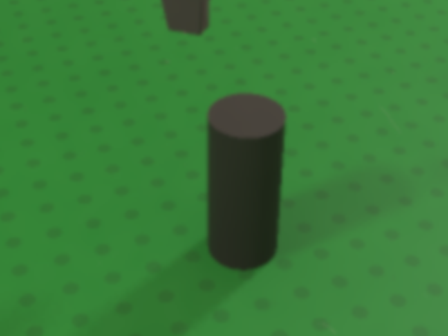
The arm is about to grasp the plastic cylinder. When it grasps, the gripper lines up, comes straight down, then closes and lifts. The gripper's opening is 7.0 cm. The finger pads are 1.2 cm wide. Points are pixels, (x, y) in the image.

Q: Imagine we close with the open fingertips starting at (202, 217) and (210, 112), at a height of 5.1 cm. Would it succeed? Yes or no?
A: No
